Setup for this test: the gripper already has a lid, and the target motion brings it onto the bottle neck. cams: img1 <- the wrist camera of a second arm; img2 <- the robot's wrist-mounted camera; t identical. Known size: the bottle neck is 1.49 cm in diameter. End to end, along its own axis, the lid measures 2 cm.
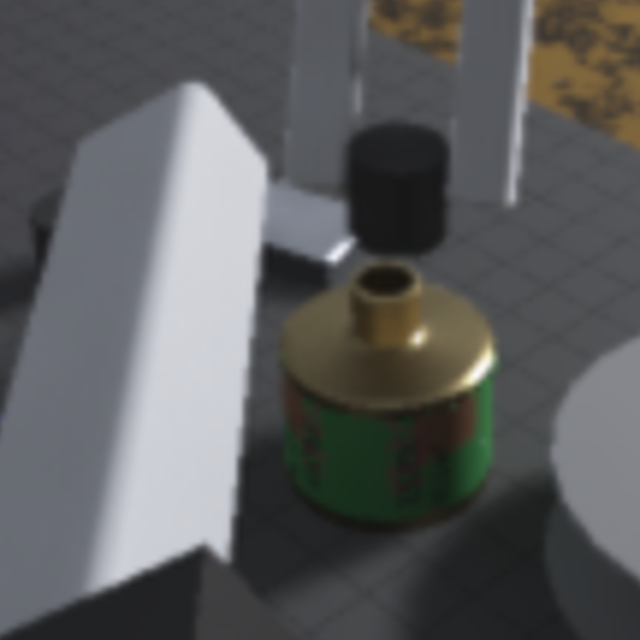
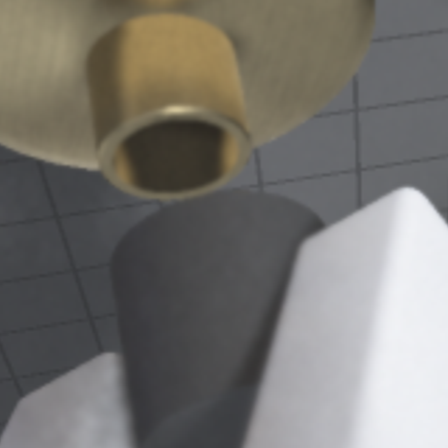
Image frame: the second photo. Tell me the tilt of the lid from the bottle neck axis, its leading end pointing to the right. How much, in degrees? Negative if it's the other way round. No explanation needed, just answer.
-1

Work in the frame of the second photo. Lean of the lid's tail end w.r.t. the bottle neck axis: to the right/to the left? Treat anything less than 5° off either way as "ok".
ok

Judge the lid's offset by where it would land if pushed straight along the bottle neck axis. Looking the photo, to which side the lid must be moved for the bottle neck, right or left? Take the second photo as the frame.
Left

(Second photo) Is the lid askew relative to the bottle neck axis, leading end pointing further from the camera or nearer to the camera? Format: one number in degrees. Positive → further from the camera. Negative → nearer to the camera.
1

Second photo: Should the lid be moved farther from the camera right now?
Yes
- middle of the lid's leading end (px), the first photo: [397, 232]
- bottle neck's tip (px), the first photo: [385, 280]
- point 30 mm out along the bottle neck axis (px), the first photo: [383, 157]
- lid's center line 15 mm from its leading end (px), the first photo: [398, 169]
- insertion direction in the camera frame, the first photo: [0.01, 0.86, 0.52]
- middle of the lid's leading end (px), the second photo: [220, 254]
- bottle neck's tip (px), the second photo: [176, 157]
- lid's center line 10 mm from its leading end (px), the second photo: [238, 343]
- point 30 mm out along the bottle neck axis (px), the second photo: [220, 423]
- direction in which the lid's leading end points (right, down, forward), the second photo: [-0.28, -0.82, 0.49]
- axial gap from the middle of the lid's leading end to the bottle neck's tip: 13 mm
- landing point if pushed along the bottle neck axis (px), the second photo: [201, 146]
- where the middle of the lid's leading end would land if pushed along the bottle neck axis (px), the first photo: [397, 283]

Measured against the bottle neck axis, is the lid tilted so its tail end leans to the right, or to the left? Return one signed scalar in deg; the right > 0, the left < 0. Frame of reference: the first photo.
1

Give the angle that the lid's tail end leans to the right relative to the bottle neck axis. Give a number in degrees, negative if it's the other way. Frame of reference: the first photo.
1

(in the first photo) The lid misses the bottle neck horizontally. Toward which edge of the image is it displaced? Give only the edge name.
right
